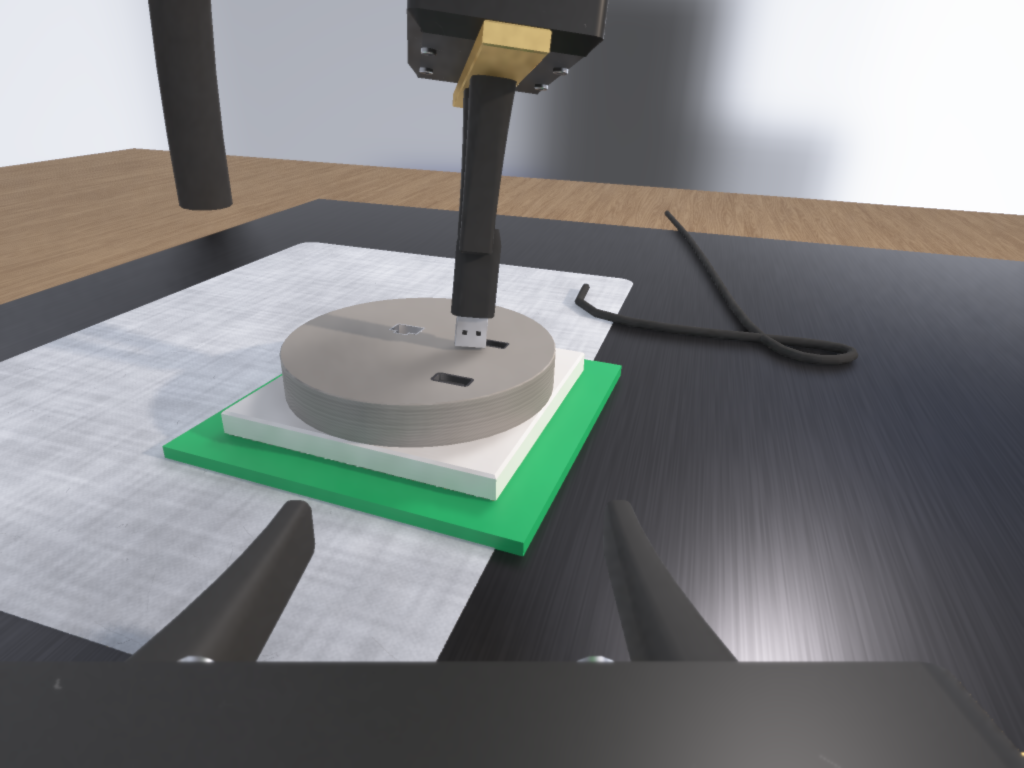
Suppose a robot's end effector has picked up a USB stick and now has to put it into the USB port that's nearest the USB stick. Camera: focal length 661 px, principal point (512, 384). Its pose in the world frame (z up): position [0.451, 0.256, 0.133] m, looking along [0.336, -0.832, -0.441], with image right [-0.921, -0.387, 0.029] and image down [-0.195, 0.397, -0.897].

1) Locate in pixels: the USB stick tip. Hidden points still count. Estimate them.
(469, 346)

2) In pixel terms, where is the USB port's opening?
(490, 343)

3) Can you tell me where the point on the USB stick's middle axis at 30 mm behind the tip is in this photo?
(476, 268)

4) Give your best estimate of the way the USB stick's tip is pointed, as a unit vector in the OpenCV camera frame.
[-0.11, 0.96, 0.26]

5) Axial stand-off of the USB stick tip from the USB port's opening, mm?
1 mm

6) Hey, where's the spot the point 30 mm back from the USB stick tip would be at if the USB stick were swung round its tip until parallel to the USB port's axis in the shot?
(469, 271)

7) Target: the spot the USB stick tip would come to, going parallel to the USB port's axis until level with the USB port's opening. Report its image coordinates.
(469, 348)

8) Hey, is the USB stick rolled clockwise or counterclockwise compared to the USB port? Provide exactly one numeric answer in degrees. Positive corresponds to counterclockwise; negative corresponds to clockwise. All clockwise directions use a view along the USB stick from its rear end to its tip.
28

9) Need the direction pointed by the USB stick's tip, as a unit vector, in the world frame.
[0.00, 0.21, -0.98]

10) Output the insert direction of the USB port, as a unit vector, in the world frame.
[0.00, 0.00, -1.00]

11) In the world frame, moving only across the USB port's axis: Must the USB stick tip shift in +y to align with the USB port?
No

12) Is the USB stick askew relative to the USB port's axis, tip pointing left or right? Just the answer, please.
Left

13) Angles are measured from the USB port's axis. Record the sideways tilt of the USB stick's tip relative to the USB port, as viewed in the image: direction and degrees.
Left, 5°

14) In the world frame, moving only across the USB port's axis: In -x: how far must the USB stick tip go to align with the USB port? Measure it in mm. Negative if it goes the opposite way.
5

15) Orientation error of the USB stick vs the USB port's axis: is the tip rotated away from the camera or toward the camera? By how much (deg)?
Toward, 11 deg

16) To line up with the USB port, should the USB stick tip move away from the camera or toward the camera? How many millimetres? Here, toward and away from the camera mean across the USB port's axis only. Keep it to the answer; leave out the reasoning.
Away, 6 mm
